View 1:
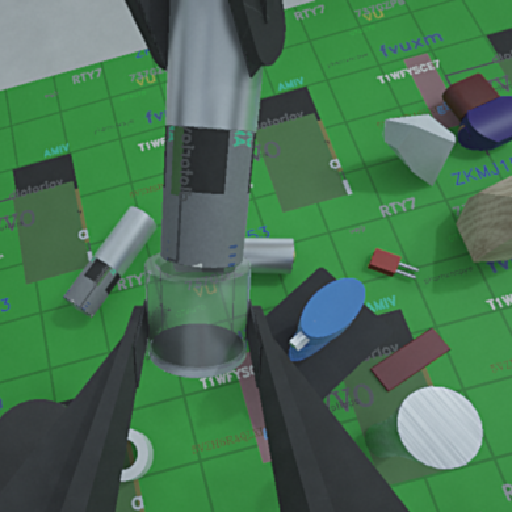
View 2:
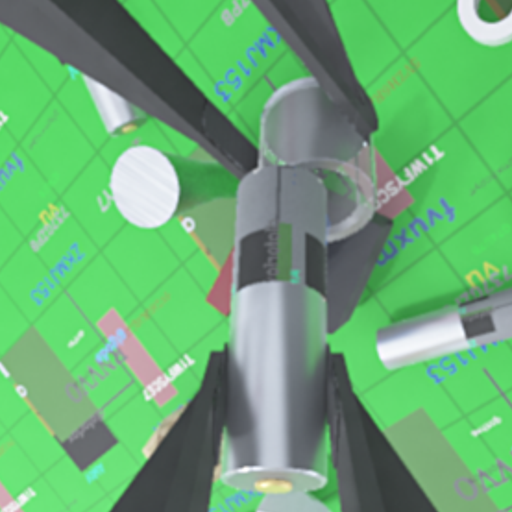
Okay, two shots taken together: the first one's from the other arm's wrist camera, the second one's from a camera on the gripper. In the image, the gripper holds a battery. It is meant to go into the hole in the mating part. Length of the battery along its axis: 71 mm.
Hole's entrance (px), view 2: (317, 204)
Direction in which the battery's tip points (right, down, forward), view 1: [-0.07, 0.92, 0.38]
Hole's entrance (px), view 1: (197, 262)
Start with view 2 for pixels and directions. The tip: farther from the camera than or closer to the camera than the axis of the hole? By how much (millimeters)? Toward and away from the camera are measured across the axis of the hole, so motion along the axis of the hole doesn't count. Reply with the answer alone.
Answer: 10.2 mm closer
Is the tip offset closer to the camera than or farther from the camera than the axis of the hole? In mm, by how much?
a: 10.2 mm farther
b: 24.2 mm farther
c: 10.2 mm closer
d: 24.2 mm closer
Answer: c
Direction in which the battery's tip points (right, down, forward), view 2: [0.02, -0.93, 0.37]
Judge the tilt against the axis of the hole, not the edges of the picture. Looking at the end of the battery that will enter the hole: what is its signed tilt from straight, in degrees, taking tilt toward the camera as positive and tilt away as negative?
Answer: 6°
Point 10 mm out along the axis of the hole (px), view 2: (317, 235)
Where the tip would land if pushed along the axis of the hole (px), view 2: (282, 175)
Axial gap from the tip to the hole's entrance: 5.7 mm
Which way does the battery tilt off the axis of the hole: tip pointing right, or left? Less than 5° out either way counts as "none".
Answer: none
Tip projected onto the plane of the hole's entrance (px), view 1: (201, 279)
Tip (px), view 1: (201, 258)
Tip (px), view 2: (282, 193)
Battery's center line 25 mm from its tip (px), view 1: (209, 153)
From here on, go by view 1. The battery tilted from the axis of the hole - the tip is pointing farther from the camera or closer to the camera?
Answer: Closer
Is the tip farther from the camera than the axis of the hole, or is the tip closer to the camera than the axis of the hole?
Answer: Closer
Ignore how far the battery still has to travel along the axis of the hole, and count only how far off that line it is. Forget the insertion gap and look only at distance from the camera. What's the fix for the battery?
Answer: Move it away from the camera.
